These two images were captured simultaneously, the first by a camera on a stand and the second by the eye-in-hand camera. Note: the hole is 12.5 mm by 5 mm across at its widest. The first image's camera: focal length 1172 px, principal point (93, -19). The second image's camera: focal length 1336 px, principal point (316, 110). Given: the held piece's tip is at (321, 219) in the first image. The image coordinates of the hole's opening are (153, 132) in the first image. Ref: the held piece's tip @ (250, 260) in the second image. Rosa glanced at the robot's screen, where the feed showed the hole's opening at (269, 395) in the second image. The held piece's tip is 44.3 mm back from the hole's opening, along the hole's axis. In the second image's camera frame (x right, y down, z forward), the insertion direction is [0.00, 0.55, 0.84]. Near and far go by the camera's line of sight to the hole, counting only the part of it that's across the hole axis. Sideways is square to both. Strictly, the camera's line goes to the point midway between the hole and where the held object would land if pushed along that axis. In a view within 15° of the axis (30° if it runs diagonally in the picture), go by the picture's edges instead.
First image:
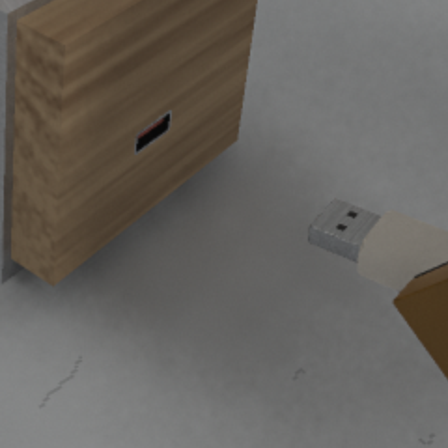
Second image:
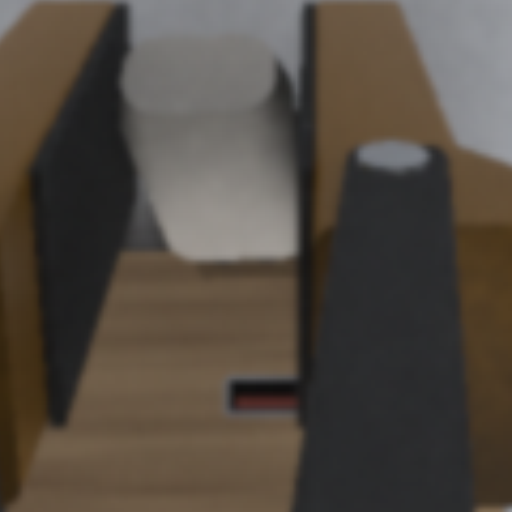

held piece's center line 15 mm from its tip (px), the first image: (387, 246)
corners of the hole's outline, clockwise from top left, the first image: (137, 135), (170, 112), (168, 129), (135, 152)
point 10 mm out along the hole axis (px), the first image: (187, 151)
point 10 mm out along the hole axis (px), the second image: (267, 369)
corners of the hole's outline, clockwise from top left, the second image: (228, 380), (310, 378), (311, 410), (227, 412)
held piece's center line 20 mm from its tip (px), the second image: (231, 192)
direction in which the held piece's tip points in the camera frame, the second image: [0.06, 0.47, 0.88]
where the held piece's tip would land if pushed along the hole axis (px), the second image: (262, 395)
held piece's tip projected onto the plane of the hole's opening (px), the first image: (155, 130)

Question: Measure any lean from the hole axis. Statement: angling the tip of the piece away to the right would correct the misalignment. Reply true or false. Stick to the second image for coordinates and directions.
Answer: false

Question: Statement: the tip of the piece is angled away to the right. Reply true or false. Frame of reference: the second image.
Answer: true

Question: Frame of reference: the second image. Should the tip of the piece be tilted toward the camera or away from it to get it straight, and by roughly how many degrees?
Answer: Toward the camera, 5°

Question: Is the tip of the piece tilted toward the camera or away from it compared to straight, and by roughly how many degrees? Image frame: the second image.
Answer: Away from the camera, 5°

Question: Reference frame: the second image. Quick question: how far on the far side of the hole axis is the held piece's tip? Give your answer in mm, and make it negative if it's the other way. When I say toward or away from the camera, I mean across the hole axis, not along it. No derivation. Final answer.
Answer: 0.2

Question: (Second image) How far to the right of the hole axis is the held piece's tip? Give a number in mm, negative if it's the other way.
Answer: -1.0

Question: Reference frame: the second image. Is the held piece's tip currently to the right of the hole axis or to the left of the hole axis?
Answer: left

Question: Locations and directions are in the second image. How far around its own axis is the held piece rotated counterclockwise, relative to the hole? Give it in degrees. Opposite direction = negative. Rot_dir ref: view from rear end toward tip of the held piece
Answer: -1
